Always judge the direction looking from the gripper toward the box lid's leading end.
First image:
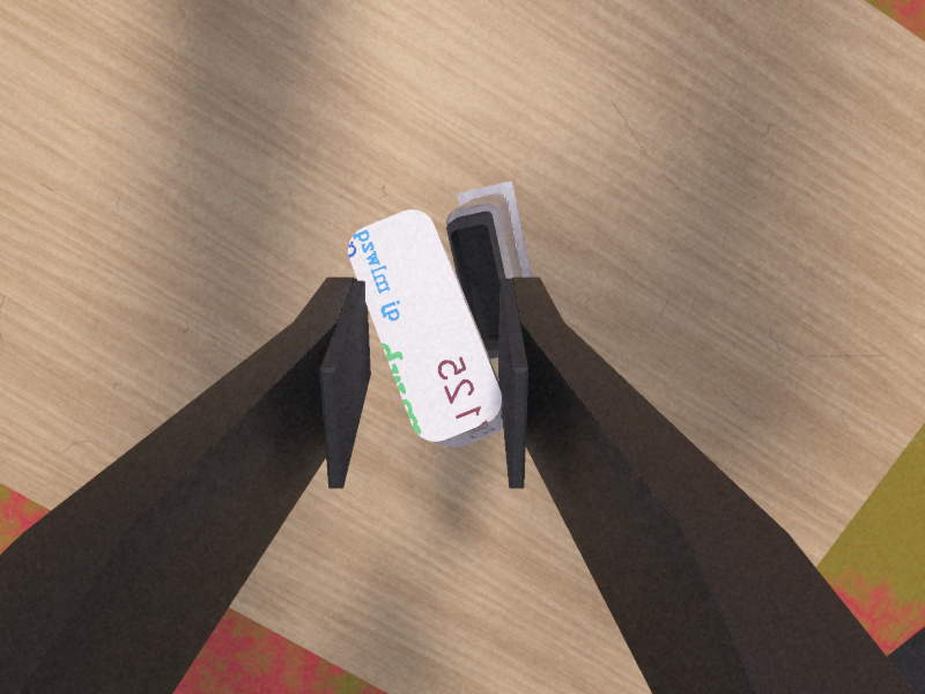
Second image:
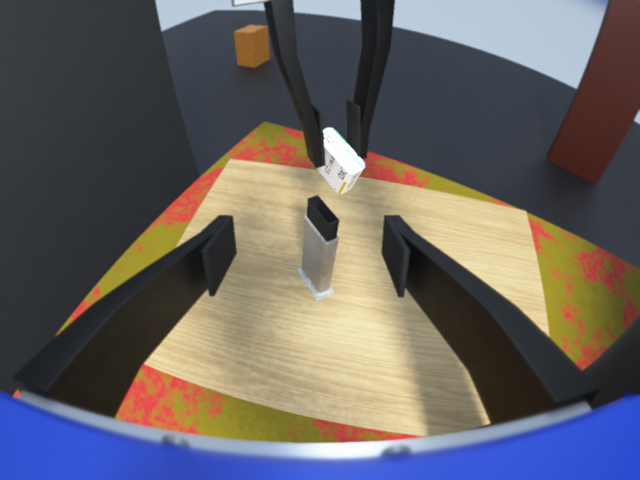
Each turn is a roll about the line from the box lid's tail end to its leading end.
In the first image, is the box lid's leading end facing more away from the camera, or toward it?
away

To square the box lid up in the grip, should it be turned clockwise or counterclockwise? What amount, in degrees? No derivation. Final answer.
clockwise, 21°
